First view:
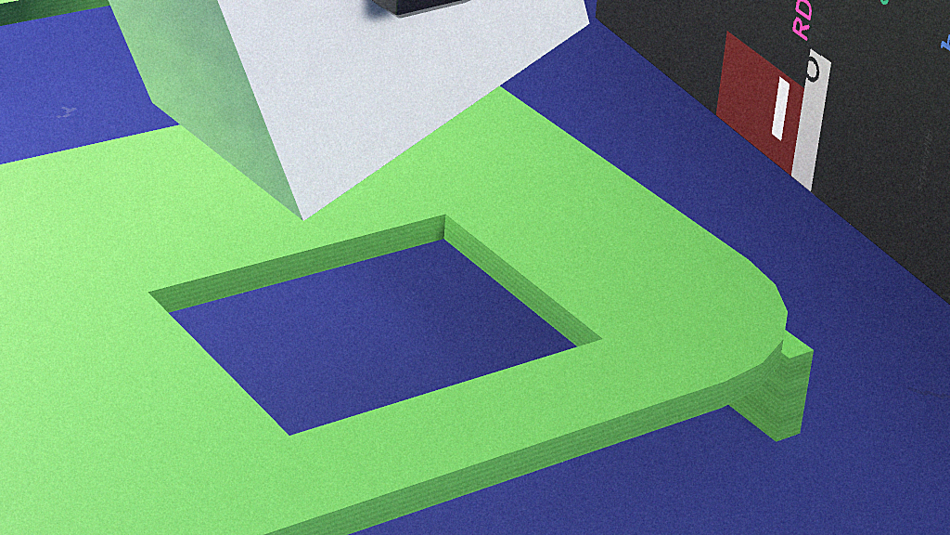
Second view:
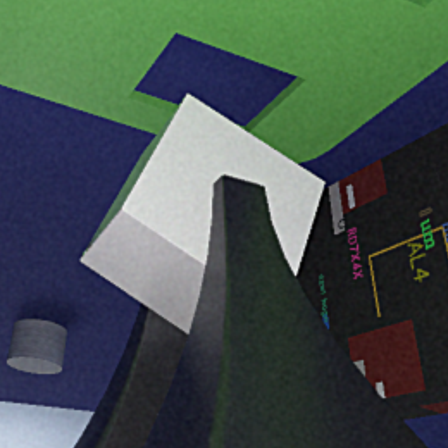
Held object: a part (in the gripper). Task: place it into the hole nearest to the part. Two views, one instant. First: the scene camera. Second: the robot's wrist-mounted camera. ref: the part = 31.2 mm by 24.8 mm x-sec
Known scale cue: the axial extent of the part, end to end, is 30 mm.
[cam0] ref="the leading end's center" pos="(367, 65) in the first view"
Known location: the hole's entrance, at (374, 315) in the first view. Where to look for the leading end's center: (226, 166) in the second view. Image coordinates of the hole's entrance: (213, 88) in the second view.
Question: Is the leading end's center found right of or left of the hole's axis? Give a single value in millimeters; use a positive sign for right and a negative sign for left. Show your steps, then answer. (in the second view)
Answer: Leading end at (226, 166), hole at (213, 88)
Gap along the axis ≈ 23.2 mm
Pushed straight in, it lands at (225, 79)
Its miss has a component of 12.3 px right
Scale that way ≈ 4.35 px/mm
Offset = 12.3 / 4.35 = 2.8 mm
Answer: 2.8
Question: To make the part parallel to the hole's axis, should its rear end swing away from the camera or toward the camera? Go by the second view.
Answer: Away
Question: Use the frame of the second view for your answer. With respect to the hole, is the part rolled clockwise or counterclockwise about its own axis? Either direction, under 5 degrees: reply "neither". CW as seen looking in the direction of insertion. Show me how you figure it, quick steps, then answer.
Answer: Across its leading end, its midline runs from (163, 125) to (290, 207)
Matched to the hole, that would run from (165, 123) to (288, 209)
So it's rolled about 3° counterclockwise
Answer: neither
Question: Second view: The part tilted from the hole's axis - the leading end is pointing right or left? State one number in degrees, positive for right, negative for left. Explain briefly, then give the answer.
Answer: Leading end at (226, 166)
30 mm back along its center line: (171, 286)
If it were straight, that would be at (228, 310)
The difference has a component of 56.6 px left
At about 5.68 px/mm, that's 56.6 / 5.68 = 10.0 mm
Its rear end leans asin(10.0 / 30) = 19° that way, so its leading end points right
Answer: 19
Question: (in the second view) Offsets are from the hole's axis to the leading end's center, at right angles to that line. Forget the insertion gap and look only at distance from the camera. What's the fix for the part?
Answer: Move it away from the camera.
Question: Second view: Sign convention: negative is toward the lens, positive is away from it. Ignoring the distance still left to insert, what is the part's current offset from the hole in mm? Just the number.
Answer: -3.3
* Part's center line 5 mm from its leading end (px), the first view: (352, 21)
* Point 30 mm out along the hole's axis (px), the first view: (389, 13)
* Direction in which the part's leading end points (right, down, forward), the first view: [0.23, 0.71, 0.67]
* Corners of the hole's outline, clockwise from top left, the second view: (175, 32), (306, 79), (244, 136), (127, 97)
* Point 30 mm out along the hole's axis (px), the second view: (213, 203)
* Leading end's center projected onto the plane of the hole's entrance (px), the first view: (357, 291)
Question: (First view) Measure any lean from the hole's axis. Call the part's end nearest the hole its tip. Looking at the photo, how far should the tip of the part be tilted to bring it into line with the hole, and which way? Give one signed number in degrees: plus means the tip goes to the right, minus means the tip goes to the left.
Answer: -17°
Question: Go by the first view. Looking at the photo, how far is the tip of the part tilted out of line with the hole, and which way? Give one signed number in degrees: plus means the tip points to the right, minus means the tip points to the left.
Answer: 17°
